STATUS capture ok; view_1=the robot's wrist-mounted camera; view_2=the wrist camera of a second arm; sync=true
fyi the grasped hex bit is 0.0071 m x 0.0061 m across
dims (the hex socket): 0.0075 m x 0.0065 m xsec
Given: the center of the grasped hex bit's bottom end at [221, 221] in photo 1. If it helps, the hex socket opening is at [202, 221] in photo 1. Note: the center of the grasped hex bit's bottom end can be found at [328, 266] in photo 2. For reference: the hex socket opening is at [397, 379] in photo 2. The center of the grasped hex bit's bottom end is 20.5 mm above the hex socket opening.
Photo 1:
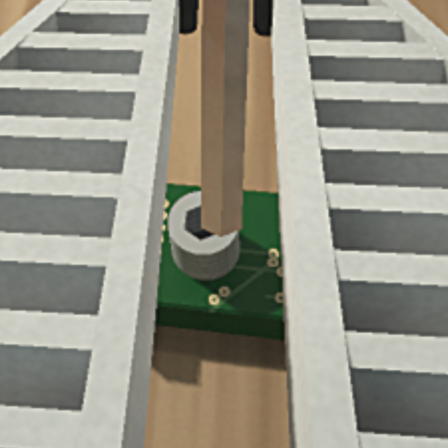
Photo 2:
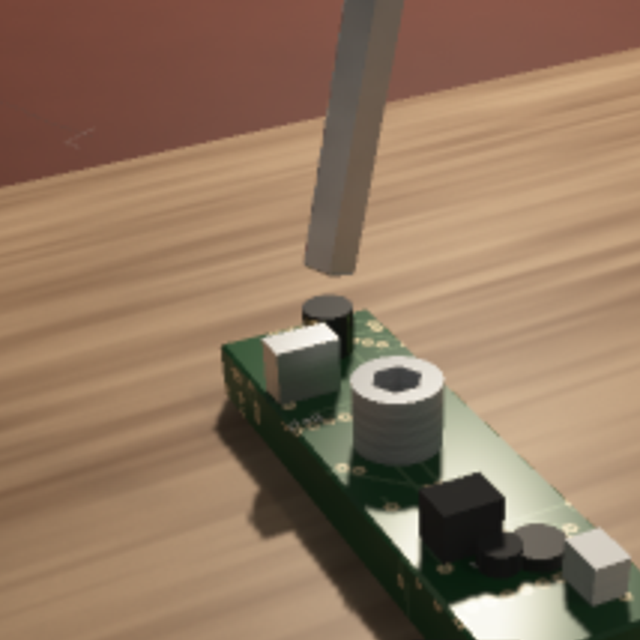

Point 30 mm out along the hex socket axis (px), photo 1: [192, 121]
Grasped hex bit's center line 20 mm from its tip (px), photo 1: [223, 122]
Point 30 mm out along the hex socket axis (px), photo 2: [393, 153]
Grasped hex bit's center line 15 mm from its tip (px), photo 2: [350, 137]
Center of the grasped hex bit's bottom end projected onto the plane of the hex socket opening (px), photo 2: [336, 418]
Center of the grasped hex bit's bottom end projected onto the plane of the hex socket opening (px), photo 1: [226, 284]

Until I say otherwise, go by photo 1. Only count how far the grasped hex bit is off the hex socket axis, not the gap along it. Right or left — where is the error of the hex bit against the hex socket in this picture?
Right

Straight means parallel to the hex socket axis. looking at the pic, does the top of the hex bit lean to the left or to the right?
right

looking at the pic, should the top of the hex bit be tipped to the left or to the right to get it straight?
left

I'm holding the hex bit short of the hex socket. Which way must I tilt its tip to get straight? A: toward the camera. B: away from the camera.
B

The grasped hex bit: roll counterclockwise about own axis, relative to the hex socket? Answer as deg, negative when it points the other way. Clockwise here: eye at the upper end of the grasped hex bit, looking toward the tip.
+5

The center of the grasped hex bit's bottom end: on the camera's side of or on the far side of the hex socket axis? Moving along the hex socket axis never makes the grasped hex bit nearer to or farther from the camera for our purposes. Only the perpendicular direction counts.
Camera's side

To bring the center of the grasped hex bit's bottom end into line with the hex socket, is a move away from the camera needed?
Yes

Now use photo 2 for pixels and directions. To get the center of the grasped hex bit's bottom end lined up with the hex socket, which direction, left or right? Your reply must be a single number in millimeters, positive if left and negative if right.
-8.2
